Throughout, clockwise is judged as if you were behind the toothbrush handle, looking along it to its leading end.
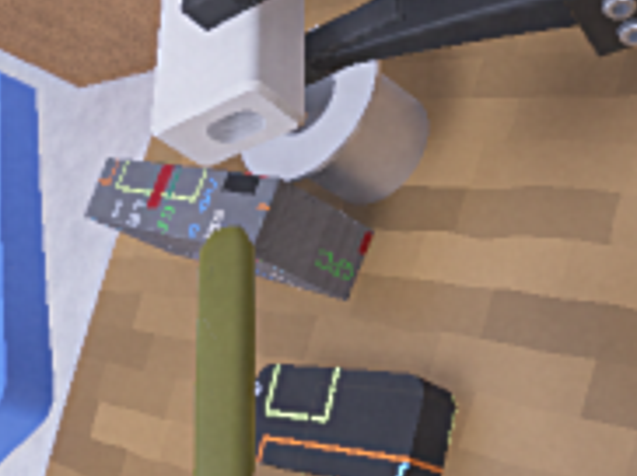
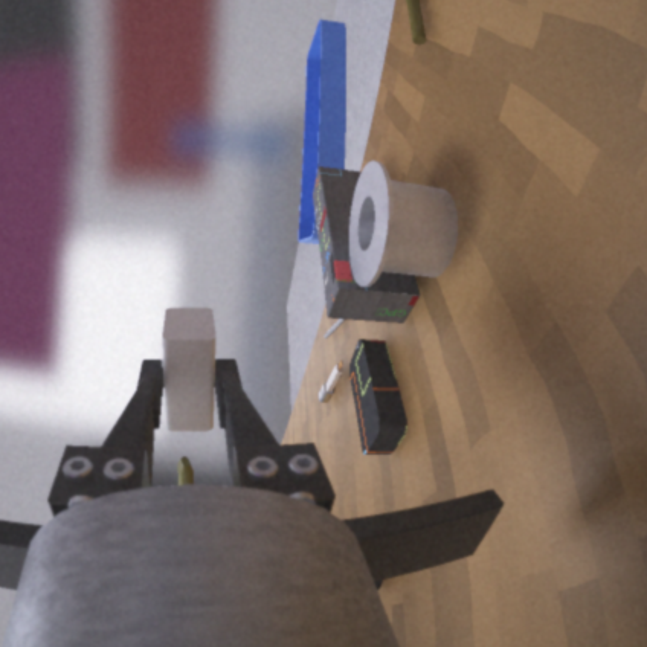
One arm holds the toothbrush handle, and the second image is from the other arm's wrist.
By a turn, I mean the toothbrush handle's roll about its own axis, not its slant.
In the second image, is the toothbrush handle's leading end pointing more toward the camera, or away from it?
toward
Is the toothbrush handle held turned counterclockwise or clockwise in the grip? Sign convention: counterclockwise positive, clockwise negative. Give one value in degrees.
24
